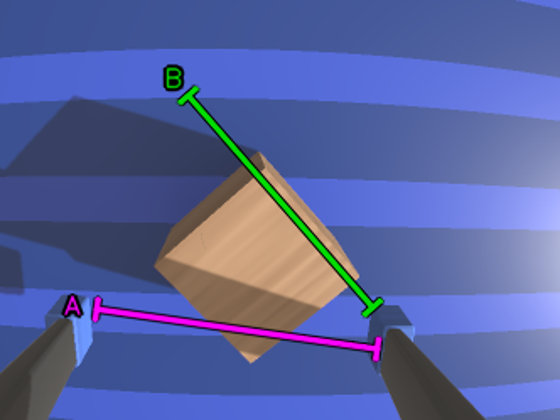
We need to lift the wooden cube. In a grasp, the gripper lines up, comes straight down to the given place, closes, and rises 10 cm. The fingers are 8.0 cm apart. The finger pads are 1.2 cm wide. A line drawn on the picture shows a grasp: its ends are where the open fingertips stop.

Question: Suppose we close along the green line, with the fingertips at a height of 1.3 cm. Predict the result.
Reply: It's held firmly, and lifts cleanly.
